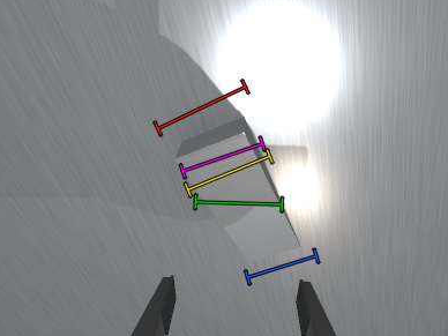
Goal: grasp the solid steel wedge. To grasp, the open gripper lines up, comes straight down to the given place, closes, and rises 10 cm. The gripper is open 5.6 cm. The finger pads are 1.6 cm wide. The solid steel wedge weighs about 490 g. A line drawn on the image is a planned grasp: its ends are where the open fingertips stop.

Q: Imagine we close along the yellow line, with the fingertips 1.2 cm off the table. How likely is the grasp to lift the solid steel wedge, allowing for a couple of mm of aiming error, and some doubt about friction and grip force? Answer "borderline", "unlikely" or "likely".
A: likely
